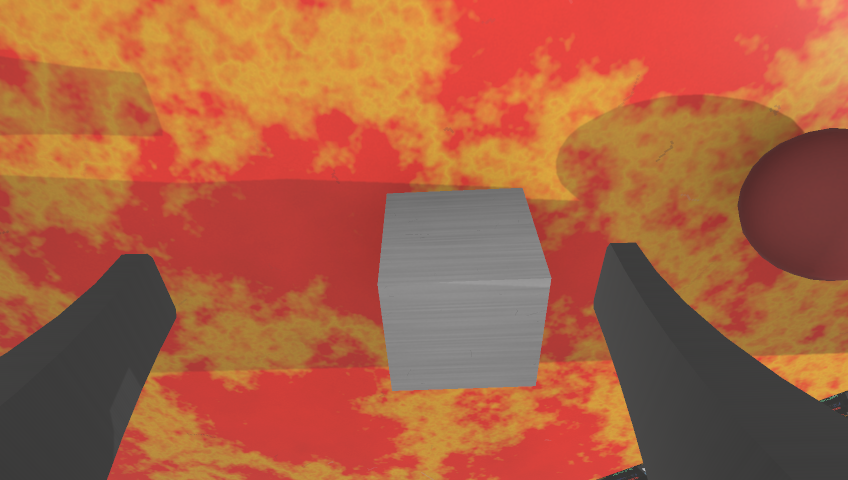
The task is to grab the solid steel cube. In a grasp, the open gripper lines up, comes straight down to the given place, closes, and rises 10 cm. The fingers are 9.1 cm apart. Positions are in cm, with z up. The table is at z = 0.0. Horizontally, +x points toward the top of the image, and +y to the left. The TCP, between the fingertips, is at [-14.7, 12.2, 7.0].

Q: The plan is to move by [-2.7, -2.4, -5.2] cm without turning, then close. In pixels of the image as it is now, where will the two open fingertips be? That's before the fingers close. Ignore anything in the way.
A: [330, 237] and [609, 231]

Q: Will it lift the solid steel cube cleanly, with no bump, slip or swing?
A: Yes.
